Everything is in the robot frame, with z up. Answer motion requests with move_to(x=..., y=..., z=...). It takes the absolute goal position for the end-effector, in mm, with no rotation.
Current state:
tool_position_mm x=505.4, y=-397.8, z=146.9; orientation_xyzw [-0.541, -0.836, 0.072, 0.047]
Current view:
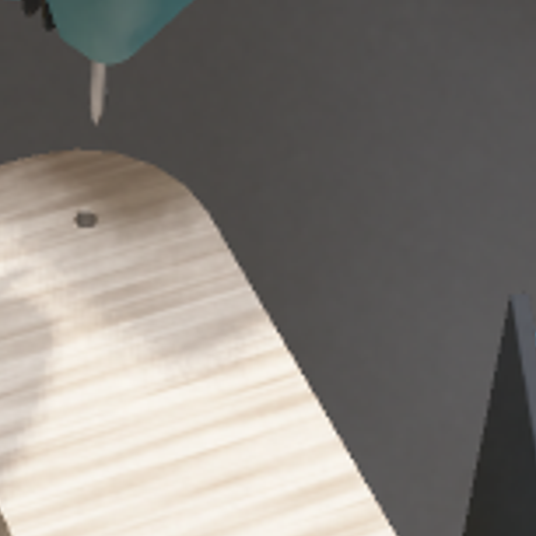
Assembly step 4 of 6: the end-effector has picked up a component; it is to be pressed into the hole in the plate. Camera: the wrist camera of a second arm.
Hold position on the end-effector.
move_to(x=505.4, y=-397.8, z=146.9)

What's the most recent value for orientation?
[-0.541, -0.836, 0.072, 0.047]
